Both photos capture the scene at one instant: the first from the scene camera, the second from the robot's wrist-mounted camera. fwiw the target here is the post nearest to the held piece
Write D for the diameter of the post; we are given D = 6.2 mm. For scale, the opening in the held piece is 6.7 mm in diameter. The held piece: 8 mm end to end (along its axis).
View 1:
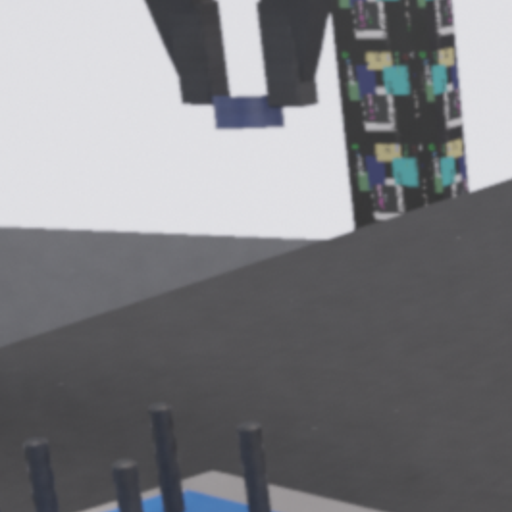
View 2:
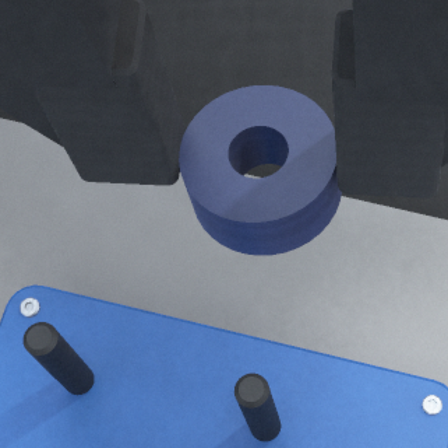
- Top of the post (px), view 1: (248, 424)
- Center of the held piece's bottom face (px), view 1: (250, 128)
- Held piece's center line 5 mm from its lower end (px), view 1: (248, 108)
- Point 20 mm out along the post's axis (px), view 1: (239, 351)
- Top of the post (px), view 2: (251, 389)
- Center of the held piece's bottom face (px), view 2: (267, 188)
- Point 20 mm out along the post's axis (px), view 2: (239, 359)
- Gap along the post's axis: 77.5 mm
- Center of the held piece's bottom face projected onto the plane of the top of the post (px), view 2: (301, 361)
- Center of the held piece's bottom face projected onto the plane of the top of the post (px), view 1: (286, 421)

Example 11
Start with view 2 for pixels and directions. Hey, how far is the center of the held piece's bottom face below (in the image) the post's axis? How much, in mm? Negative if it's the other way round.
-5.0

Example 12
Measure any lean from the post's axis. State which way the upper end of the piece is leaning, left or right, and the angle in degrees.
Left, 3 degrees

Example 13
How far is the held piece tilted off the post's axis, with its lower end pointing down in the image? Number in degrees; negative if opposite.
6

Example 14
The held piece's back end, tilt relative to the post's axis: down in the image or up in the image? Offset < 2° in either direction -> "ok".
Up
